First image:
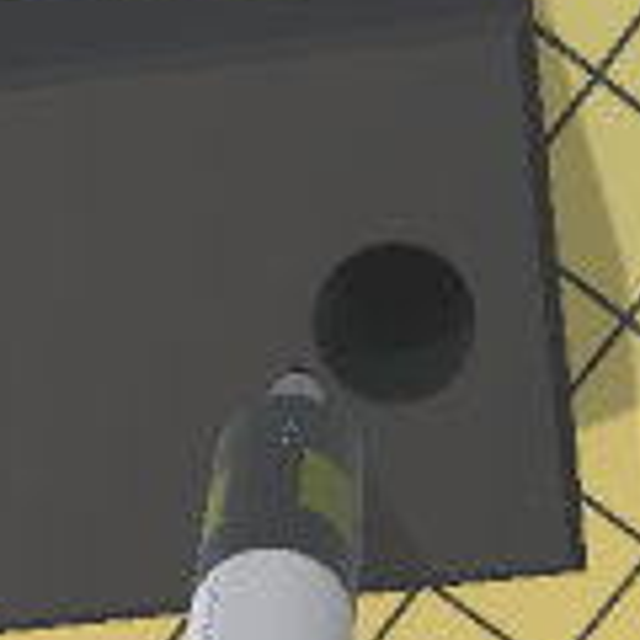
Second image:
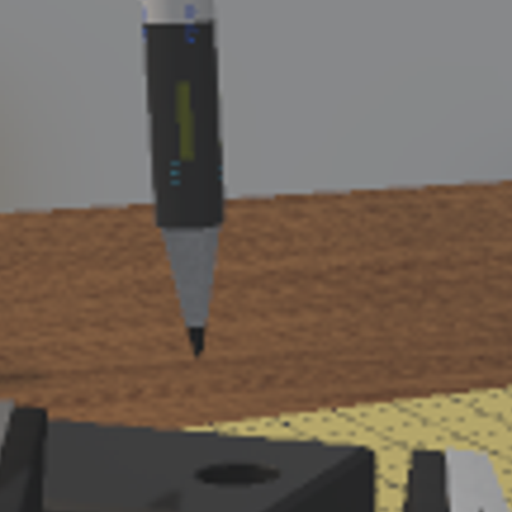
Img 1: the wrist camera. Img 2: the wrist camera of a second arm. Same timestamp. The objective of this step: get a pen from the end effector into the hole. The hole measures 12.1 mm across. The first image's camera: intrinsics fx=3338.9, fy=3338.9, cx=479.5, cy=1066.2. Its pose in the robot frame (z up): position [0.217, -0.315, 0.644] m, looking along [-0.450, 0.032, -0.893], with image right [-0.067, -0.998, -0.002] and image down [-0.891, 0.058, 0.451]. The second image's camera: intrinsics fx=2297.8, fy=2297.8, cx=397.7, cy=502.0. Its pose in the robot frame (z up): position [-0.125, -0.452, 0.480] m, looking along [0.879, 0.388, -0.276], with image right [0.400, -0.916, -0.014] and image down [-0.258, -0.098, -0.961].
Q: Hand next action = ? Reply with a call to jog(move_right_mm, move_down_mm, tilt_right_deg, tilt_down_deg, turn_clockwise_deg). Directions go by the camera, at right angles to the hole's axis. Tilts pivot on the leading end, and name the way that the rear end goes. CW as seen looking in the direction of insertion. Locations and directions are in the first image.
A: jog(6.5, 0.8, -1, -3, 0)

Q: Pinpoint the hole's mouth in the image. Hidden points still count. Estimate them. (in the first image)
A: (397, 325)

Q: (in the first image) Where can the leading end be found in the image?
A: (299, 371)

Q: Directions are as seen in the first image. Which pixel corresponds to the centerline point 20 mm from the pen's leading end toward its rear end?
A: (289, 467)

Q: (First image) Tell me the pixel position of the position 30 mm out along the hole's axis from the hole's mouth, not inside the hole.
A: (386, 438)

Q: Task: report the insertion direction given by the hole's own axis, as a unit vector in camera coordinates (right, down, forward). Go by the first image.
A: [0.00, -0.45, 0.89]

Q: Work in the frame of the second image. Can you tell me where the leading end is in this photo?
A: (198, 358)

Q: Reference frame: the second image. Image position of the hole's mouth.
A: (238, 473)

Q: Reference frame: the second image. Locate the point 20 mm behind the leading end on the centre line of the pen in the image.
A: (190, 218)

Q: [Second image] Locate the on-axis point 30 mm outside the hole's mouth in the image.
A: (231, 264)

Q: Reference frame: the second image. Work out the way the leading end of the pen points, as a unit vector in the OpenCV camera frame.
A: [0.03, 0.94, 0.33]

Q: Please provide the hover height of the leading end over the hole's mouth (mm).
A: 16.0

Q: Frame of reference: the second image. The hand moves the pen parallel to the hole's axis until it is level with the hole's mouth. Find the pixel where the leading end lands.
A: (202, 467)

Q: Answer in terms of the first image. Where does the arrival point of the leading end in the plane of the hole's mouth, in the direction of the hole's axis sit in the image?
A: (310, 314)

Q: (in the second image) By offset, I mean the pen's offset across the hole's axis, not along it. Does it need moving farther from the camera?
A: No.

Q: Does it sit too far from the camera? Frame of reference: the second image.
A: Yes.

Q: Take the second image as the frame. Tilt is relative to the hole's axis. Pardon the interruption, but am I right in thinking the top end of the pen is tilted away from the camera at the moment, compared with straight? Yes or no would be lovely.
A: No

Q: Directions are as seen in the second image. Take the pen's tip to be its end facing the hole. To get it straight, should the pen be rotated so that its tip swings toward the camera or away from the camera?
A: Toward the camera
